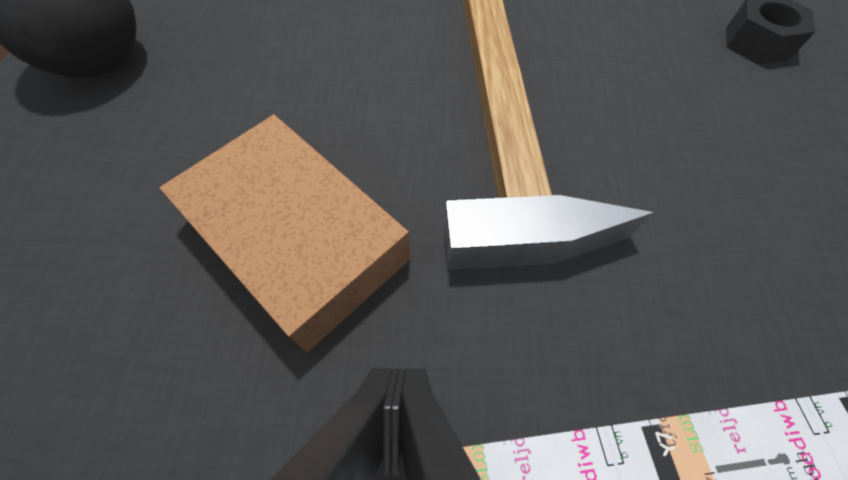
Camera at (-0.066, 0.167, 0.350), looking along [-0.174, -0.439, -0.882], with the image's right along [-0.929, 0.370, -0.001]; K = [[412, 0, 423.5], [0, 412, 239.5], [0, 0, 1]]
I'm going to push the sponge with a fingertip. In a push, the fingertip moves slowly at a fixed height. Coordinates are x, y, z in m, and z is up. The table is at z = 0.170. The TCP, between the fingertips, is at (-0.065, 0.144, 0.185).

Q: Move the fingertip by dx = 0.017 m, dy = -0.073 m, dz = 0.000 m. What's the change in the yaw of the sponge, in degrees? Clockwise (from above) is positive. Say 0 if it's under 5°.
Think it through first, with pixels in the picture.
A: The push goes from (398, 396) to (306, 251).
In the picture, it goes mostly up.
The center of mass is at (289, 224).
The push's line passes through the center of mass.
Pushing up, through the center of mass, slides it with almost no turn.
Answer: 0
